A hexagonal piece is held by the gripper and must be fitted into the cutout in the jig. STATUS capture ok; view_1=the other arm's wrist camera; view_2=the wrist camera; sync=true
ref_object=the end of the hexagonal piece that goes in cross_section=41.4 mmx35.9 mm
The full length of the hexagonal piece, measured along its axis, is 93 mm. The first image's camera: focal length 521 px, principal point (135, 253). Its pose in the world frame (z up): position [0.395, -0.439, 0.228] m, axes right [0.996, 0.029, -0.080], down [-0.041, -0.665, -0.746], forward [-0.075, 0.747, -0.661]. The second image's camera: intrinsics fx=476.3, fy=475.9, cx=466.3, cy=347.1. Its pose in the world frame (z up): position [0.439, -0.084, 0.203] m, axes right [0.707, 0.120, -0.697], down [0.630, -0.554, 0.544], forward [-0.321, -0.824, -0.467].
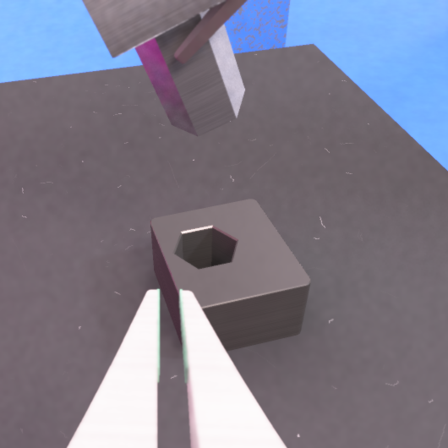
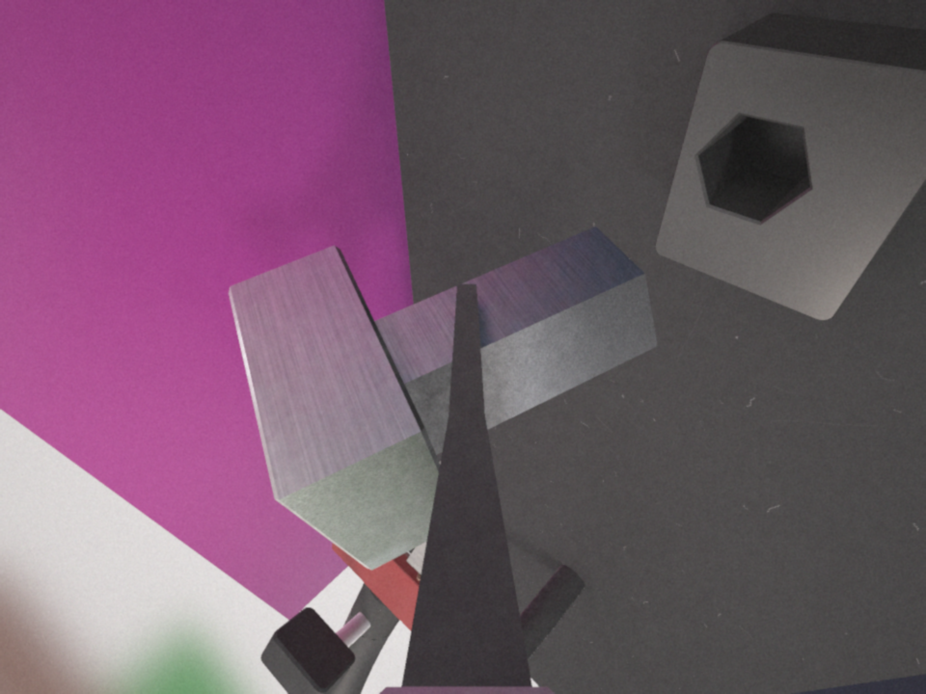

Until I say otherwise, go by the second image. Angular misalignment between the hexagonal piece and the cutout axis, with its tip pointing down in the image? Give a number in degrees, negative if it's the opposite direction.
-8
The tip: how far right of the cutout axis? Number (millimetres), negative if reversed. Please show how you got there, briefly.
Tip at (610, 295), cutout at (749, 171)
Gap along the axis ≈ 96.0 mm
Pushed straight in, it lands at (750, 171)
Its miss has a component of 0.4 px right
Scale that way ≈ 2.76 px/mm
Offset = 0.4 / 2.76 = 0.1 mm
So: 0.1
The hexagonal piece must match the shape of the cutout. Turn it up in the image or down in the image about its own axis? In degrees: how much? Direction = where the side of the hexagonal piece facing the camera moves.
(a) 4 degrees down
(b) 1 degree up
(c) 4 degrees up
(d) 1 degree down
c
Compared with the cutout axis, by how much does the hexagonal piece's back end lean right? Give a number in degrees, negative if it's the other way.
-21
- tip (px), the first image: (207, 107)
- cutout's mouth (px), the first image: (205, 246)
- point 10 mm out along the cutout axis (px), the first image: (205, 234)
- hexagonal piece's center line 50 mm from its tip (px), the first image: (174, 24)
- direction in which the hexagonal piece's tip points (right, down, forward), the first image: [0.40, 0.55, 0.73]
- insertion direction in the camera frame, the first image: [0.08, 0.75, 0.66]
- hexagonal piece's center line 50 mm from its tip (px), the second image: (453, 367)
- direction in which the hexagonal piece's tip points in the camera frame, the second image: [0.90, -0.41, 0.17]
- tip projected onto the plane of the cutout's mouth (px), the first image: (206, 246)
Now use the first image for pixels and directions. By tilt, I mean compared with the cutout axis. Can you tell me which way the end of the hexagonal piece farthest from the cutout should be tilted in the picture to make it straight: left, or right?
Right
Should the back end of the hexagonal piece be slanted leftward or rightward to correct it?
It should be slanted rightward.
